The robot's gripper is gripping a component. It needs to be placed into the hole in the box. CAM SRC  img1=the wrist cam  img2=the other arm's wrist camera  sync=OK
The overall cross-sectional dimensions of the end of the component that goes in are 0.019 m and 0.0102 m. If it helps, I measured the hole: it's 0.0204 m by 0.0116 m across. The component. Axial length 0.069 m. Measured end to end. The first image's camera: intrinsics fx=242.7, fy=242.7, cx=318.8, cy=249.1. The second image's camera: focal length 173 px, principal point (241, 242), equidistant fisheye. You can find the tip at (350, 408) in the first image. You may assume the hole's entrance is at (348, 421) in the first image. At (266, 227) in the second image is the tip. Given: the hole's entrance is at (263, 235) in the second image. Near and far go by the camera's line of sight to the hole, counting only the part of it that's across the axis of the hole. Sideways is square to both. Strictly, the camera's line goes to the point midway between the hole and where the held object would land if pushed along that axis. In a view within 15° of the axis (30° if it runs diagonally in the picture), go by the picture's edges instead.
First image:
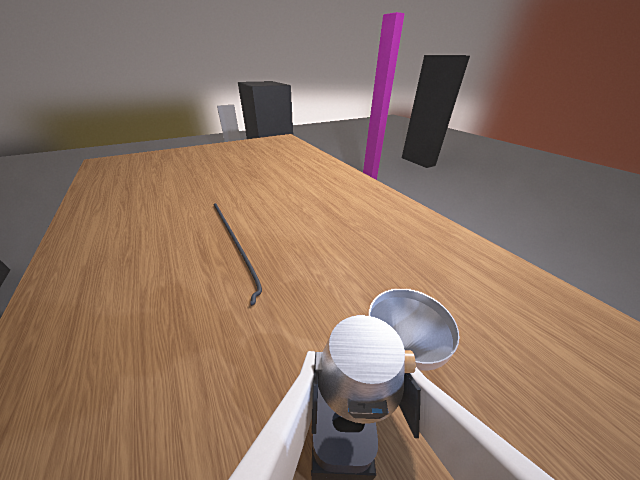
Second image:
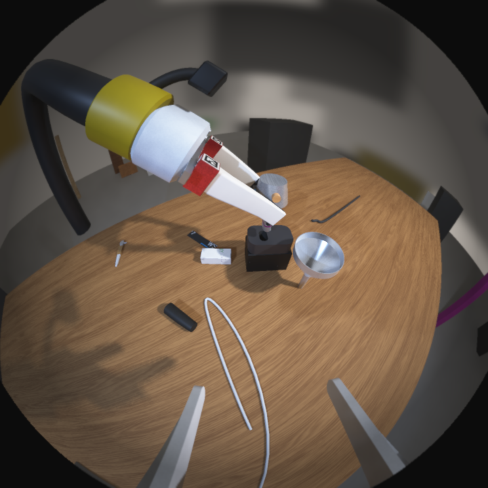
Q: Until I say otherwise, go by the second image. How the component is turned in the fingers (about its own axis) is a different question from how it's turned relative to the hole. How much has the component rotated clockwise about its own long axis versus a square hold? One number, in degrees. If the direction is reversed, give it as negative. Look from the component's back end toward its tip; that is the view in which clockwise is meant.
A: 0
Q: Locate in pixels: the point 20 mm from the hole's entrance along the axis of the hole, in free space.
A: (265, 224)
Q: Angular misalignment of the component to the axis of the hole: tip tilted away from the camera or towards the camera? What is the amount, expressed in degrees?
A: 0 degrees
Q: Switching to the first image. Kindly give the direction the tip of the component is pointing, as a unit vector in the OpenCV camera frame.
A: [-0.01, 0.78, 0.62]
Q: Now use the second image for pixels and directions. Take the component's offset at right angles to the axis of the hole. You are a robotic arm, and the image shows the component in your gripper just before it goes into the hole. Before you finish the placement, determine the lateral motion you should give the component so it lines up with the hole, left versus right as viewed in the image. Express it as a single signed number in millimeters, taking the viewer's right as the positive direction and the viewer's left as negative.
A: -2 mm
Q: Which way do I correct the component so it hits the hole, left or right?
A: left
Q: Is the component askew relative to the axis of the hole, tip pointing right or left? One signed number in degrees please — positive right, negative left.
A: 0
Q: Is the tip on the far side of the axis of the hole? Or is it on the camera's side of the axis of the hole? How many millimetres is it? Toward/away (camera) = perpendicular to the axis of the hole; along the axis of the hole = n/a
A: 0 mm
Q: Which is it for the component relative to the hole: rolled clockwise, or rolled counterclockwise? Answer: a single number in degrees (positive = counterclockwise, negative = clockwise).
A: 0
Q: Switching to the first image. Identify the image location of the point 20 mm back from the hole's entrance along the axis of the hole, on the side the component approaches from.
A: (351, 409)
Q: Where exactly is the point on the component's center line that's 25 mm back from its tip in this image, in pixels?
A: (355, 390)
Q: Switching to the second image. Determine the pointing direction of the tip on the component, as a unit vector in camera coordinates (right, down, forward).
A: [-0.03, 0.68, 0.73]
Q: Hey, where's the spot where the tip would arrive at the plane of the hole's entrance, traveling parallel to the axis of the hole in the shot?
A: (264, 235)
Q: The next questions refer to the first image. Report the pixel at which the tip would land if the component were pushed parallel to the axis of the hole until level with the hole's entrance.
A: (348, 417)
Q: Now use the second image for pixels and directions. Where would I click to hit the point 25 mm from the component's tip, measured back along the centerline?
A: (268, 211)
